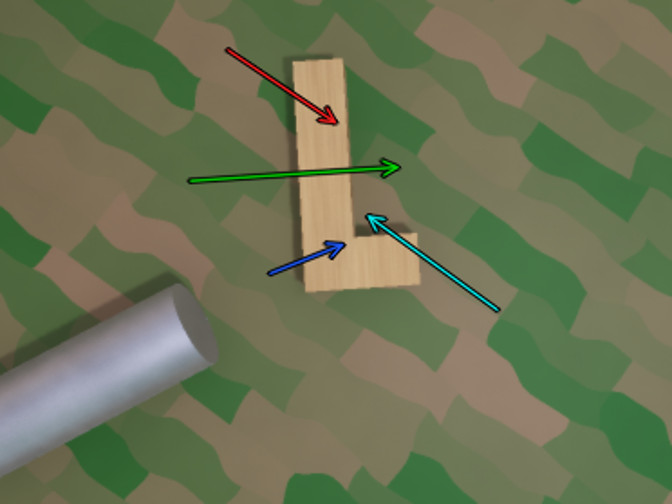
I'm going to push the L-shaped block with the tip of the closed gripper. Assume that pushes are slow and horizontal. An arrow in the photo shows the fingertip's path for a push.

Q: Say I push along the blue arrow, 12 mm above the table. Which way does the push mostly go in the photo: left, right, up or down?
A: right

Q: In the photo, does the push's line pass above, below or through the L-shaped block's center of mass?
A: Below it

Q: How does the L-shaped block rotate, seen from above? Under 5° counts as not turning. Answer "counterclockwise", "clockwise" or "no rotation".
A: counterclockwise
